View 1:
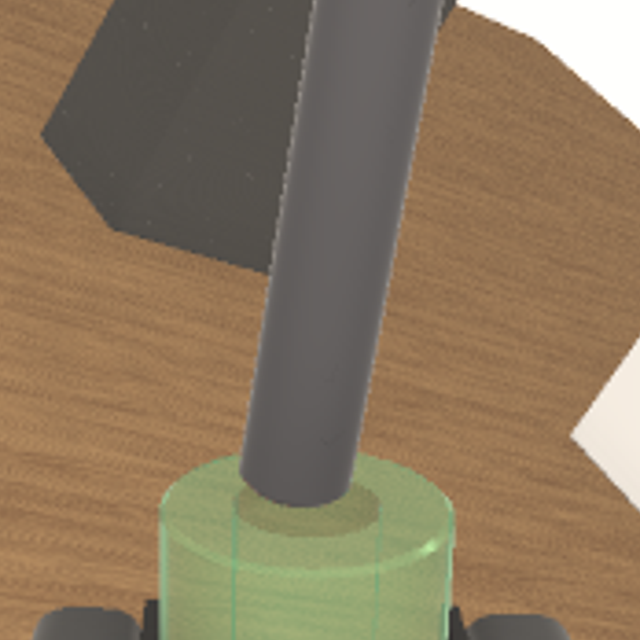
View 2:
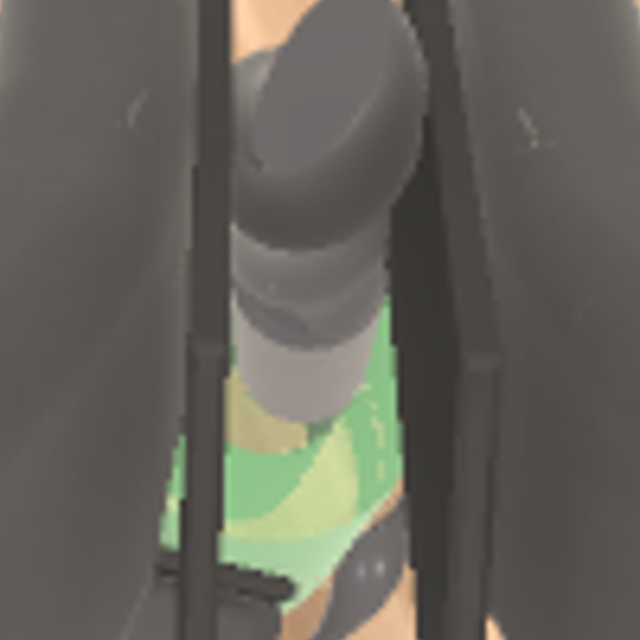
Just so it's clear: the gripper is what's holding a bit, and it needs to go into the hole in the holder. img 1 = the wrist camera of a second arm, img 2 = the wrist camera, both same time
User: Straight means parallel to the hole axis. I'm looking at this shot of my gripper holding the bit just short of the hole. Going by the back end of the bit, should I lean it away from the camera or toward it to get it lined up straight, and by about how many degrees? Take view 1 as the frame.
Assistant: Away from the camera, 4°

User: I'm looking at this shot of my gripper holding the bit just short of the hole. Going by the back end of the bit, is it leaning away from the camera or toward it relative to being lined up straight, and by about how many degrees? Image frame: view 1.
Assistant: Toward the camera, 4°

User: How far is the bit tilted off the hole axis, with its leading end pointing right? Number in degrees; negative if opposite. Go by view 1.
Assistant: -7

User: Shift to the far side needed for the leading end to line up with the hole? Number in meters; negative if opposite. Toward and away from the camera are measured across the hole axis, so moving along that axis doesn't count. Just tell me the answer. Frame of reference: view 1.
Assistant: -0.0016

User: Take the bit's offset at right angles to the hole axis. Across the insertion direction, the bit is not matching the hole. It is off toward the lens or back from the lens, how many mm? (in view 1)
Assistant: Back from the lens, 1.6 mm.
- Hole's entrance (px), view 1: [307, 504]
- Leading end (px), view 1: [293, 484]
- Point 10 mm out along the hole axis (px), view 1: [311, 354]
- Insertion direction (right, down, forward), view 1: [-0.01, 0.92, 0.39]
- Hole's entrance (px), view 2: [268, 368]
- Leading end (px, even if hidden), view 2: [302, 357]
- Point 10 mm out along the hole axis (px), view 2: [287, 328]
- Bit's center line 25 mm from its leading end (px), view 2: [306, 304]
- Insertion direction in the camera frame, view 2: [-0.05, 0.42, 0.91]
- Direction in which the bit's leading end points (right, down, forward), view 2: [0.05, 0.32, 0.95]
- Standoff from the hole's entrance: 0.0006 m
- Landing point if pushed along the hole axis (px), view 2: [300, 359]
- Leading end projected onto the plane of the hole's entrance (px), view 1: [293, 493]
